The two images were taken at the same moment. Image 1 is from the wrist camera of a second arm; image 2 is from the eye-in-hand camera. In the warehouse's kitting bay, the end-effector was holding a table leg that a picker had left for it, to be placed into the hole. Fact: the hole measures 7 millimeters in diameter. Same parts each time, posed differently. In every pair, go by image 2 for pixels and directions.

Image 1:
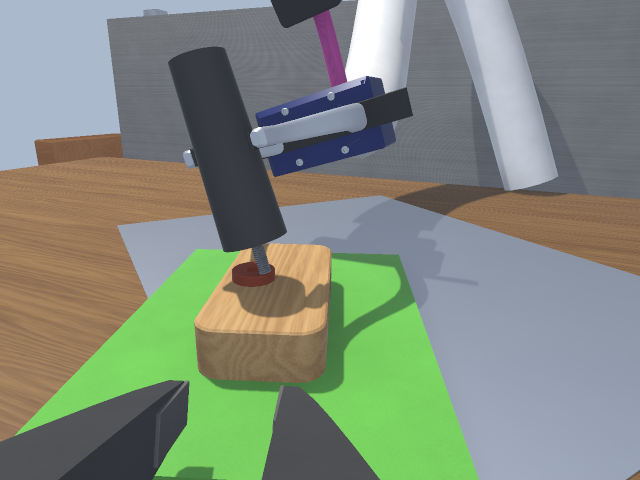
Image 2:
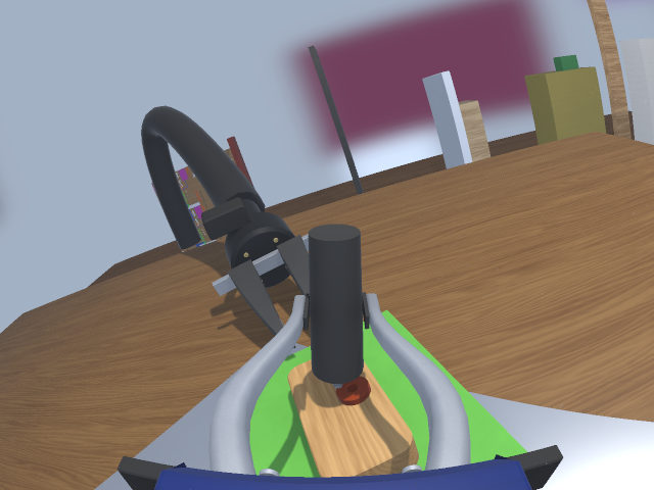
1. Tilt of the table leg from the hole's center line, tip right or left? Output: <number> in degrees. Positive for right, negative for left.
-17

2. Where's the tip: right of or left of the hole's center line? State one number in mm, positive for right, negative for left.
-7.1

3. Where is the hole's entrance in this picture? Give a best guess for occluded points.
[352, 387]

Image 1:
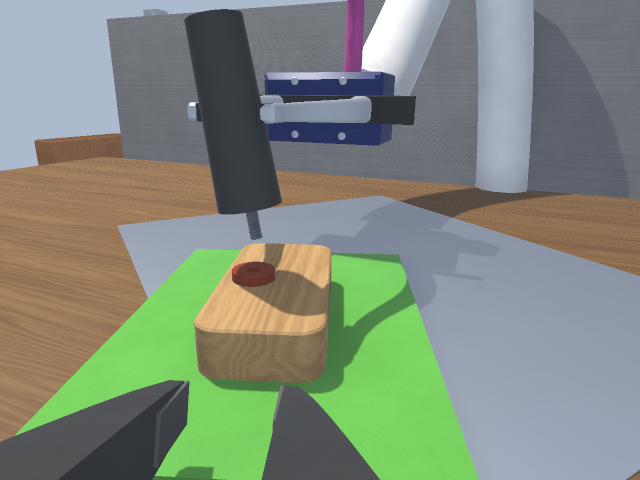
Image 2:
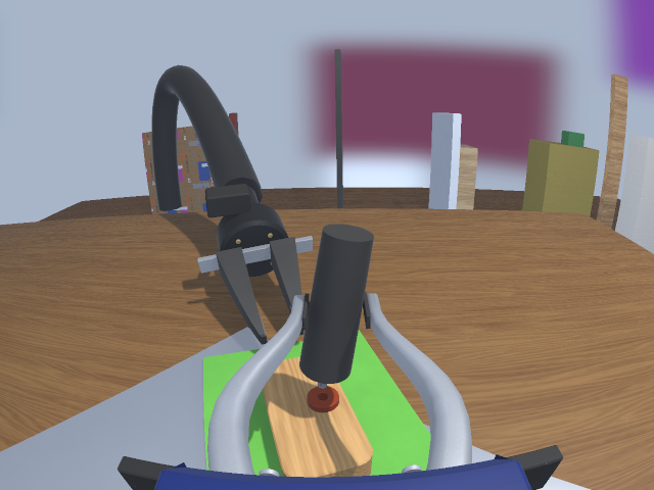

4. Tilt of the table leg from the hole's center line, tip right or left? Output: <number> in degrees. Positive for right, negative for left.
-10

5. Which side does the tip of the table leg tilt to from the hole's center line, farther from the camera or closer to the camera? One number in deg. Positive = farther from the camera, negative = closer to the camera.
0

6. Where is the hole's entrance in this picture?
[322, 396]

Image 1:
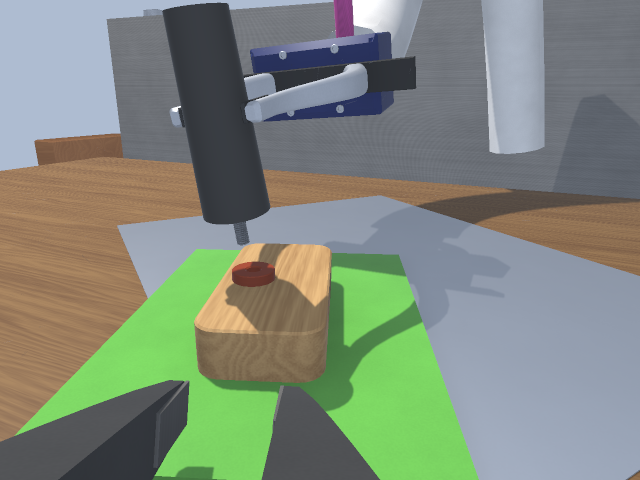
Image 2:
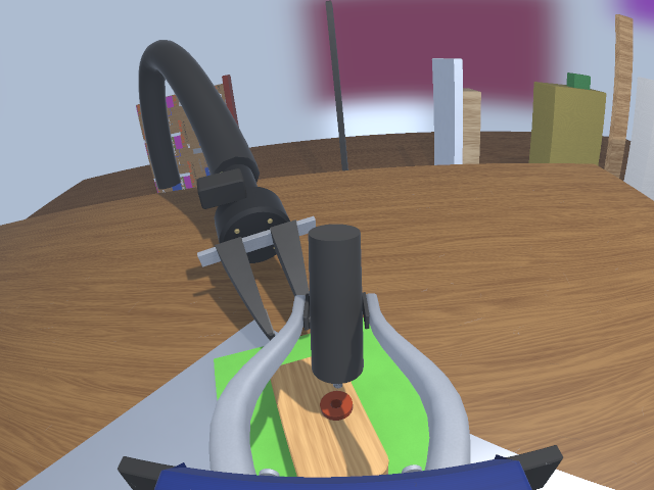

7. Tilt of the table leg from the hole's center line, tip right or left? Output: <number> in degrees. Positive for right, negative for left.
-6

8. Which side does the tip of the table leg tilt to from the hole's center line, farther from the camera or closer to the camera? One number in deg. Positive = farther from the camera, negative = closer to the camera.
-8

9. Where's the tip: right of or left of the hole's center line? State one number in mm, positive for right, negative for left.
3.1

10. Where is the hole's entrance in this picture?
[336, 403]

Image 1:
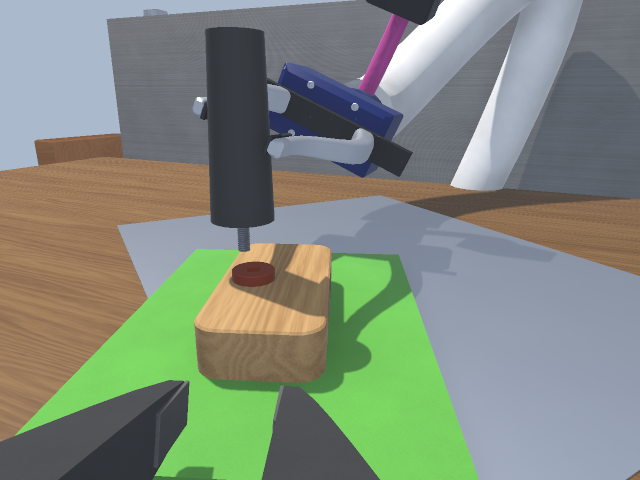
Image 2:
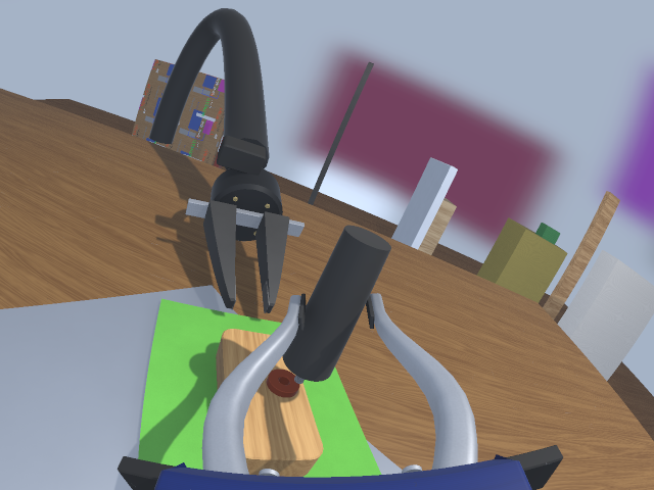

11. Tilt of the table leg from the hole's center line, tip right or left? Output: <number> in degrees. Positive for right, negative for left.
0

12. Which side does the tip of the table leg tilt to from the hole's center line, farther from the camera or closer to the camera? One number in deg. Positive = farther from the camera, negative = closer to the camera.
0

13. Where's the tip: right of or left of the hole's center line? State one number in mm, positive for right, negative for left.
7.8

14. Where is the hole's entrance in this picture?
[284, 380]
